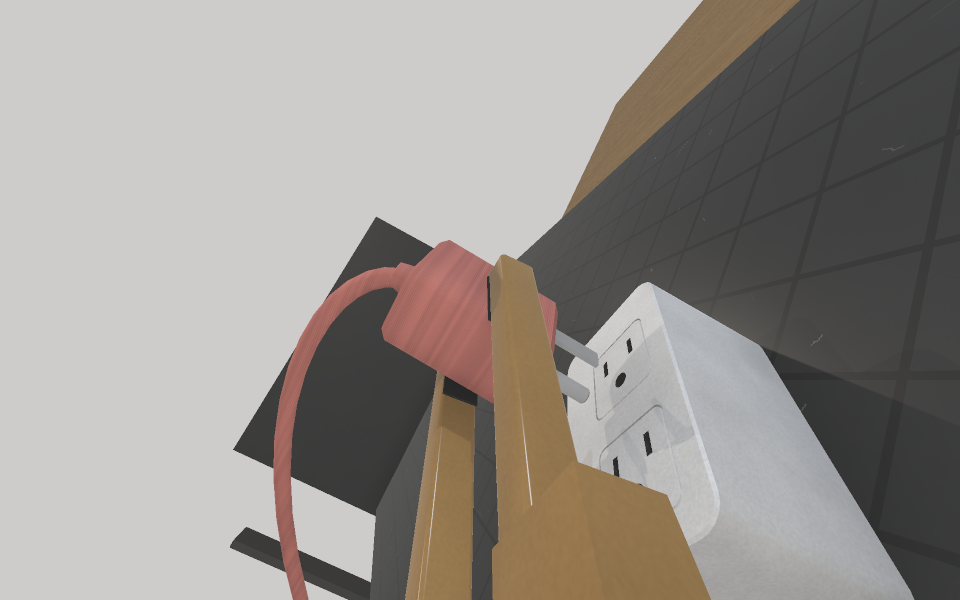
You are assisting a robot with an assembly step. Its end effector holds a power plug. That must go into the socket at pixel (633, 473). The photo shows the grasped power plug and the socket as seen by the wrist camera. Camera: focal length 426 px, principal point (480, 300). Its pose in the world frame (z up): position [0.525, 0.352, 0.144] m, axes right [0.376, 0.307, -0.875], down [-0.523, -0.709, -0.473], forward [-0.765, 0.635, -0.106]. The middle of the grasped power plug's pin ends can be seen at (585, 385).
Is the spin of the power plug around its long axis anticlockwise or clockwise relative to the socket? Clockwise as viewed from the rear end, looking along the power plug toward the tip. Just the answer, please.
Anticlockwise
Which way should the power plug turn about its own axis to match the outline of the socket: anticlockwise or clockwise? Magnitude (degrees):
Clockwise, 6°
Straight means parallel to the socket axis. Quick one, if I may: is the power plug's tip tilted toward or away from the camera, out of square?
Toward
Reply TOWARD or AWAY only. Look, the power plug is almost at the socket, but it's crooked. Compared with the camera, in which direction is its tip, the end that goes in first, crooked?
TOWARD
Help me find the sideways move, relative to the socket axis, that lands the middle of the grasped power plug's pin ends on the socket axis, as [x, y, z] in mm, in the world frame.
[9.2, -23.7, 0.0]
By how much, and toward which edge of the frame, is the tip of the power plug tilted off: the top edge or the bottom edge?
3° toward the bottom edge
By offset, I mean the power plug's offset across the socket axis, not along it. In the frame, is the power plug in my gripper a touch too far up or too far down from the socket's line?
up
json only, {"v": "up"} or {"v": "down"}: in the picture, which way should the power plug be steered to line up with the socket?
{"v": "down"}
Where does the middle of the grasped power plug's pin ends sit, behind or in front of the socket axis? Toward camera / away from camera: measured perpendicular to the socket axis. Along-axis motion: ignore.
Behind
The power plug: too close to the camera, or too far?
Too far
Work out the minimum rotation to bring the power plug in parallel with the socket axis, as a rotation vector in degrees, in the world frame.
[5, 2, 0]
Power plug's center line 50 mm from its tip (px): (440, 299)
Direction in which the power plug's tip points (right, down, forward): [0.86, 0.51, 0.03]
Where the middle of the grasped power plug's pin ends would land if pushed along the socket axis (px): (619, 403)
